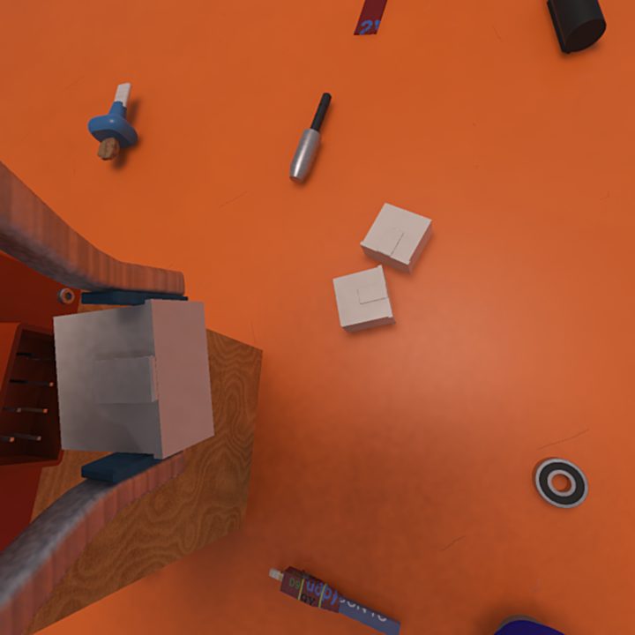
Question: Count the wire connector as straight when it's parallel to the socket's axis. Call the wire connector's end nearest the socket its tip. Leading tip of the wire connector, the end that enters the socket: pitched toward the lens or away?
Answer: Away
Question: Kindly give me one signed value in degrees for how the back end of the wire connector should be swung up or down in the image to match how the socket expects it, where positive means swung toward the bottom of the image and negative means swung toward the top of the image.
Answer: +4°
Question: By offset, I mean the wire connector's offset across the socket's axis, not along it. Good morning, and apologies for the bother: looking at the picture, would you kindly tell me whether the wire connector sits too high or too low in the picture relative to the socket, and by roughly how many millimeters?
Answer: Too high, by 4.9 mm
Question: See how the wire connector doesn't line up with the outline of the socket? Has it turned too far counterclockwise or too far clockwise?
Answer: counterclockwise
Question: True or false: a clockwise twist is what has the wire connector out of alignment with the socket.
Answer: False
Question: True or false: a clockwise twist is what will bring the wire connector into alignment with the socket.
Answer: True
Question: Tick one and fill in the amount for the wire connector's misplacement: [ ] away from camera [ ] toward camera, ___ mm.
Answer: Away from camera, 2.4 mm
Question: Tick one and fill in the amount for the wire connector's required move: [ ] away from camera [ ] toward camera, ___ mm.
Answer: Toward camera, 2.4 mm
